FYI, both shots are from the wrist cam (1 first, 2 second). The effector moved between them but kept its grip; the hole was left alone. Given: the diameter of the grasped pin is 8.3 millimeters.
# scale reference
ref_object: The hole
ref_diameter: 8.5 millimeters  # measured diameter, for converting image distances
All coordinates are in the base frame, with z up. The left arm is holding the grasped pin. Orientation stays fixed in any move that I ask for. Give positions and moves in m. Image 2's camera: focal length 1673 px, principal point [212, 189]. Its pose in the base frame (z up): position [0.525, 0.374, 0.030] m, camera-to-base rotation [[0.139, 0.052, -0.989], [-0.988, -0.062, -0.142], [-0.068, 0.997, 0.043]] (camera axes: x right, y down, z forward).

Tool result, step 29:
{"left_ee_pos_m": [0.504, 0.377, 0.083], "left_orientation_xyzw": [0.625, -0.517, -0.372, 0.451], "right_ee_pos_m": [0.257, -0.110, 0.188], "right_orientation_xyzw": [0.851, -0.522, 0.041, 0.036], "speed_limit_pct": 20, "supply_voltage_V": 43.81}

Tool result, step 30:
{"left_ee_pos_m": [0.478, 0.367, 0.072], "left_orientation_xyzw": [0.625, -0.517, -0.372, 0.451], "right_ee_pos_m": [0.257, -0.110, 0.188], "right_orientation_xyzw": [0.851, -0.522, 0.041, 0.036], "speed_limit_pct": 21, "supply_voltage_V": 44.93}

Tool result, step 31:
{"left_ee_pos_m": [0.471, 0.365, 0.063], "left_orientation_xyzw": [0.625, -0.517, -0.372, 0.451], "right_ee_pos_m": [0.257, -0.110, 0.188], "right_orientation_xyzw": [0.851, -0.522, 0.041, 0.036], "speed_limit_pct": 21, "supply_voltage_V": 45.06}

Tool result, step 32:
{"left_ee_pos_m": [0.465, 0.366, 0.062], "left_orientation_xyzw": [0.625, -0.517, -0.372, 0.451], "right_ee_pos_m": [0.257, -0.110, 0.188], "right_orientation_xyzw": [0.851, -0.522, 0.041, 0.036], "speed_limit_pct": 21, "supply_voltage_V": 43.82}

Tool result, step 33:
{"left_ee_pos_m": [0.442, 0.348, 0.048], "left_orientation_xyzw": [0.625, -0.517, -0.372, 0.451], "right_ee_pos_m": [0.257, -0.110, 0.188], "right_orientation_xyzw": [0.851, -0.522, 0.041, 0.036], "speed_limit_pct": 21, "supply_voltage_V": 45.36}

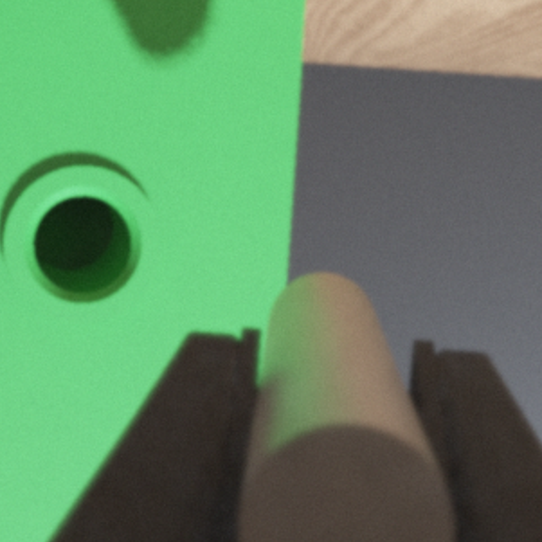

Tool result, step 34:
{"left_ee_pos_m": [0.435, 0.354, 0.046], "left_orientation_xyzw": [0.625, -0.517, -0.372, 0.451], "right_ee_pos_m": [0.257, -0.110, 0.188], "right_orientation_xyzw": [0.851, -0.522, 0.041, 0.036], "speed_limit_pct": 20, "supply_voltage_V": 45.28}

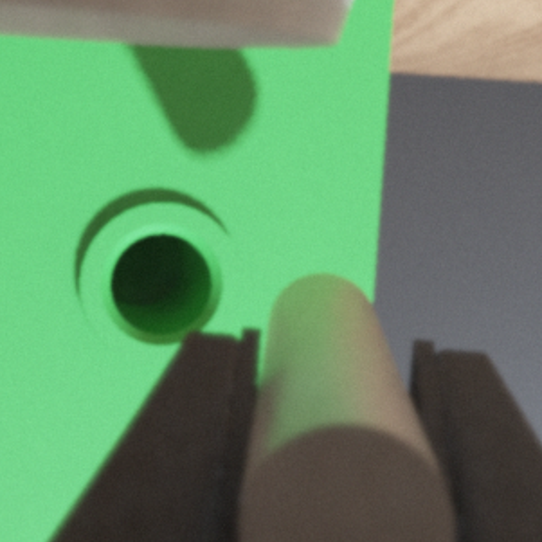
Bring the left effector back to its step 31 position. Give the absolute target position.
[0.471, 0.365, 0.063]

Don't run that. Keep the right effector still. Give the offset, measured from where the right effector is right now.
[0.000, 0.000, 0.000]

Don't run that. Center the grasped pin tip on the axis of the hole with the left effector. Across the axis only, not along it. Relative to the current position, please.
[0.000, 0.011, -0.001]

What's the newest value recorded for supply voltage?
45.28 V
